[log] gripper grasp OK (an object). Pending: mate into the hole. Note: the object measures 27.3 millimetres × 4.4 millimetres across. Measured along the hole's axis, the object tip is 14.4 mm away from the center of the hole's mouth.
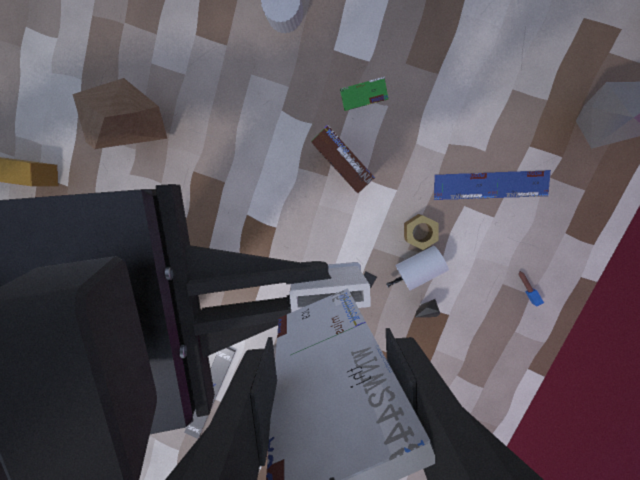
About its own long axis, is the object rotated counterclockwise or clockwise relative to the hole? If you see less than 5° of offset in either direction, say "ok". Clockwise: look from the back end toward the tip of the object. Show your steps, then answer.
Across its tip, its midline runs from (281, 322) to (349, 293)
Matched to the hole, that would run from (277, 312) to (352, 303)
So it's rolled about 18° counterclockwise
So: counterclockwise
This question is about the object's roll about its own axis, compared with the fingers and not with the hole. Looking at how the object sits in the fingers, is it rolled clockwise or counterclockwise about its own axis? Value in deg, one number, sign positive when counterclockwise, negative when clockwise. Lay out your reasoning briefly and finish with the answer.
Across its tip, its midline runs from (281, 322) to (349, 293)
Square in the fingers, that would run from (277, 312) to (352, 303)
So it's rolled about 18° counterclockwise
So: +18
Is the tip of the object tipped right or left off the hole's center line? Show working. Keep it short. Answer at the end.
Tip at (315, 308)
50 mm back along its center line: (336, 410)
If it were straight, that would be at (324, 409)
The difference has a component of 11.5 px right
At about 4.96 px/mm, that's 11.5 / 4.96 = 2.3 mm
Its back end leans asin(2.3 / 50) = 3° that way, so its tip points left
So: left
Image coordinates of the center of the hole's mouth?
(330, 298)
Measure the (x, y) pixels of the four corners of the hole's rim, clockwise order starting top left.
(296, 296), (363, 290), (364, 301), (297, 307)
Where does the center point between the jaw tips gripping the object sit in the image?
(330, 360)
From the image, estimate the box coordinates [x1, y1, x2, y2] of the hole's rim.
[296, 290, 364, 307]
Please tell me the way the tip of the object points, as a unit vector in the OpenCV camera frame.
[-0.10, -0.19, 0.98]
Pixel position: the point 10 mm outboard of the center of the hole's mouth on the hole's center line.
(332, 308)
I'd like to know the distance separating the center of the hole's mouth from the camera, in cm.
12.7 cm
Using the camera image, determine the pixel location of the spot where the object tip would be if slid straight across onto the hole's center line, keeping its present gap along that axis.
(333, 313)
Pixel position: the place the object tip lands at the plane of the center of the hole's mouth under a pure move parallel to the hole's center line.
(314, 293)
